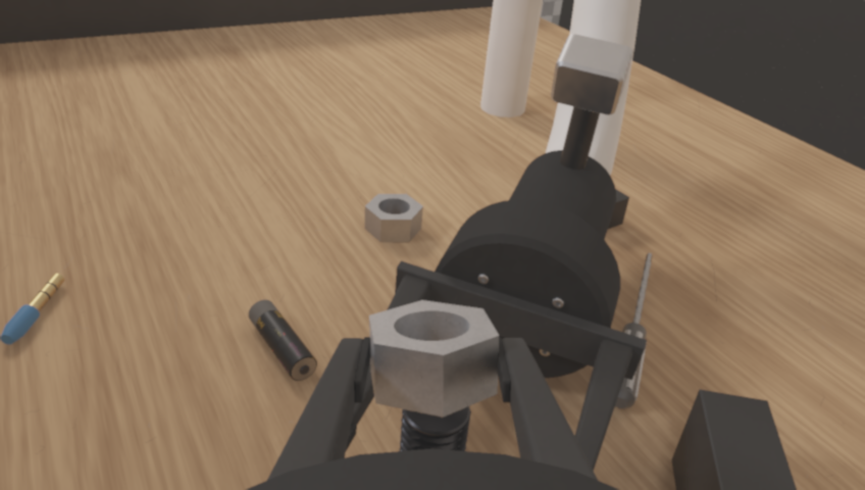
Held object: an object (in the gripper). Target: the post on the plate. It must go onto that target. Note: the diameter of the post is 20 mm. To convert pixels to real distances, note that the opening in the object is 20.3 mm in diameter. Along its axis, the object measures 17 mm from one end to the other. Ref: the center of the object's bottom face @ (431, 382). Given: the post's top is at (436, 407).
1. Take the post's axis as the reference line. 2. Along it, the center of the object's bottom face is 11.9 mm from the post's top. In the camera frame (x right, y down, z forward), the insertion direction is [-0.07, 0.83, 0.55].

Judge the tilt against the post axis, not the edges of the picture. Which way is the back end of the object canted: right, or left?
It's canted left.
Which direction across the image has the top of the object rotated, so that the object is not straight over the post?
Left
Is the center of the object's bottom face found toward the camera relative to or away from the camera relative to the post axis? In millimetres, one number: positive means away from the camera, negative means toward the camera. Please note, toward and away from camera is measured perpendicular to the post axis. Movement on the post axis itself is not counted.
-2.6
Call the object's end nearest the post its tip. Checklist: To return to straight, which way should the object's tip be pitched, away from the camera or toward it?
The tip should be pitched 16.5° away from the camera.
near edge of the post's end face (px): (434, 431)
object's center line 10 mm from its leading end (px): (431, 349)
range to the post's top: 20.4 cm
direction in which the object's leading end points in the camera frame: [0.00, 0.96, 0.28]
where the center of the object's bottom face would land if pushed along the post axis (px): (428, 413)
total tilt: 17.3°
